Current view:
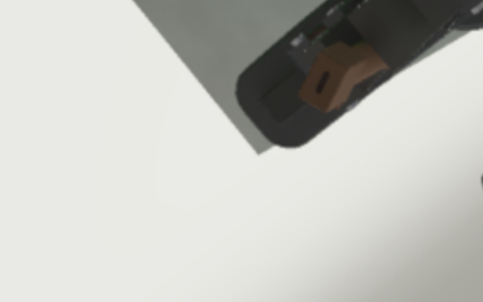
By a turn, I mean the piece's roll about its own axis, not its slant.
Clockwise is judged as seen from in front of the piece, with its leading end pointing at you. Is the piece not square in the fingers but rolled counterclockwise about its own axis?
Yes
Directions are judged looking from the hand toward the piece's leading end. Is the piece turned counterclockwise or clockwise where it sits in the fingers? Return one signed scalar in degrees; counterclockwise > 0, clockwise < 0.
-23
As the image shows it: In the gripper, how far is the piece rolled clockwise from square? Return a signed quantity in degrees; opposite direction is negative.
-23
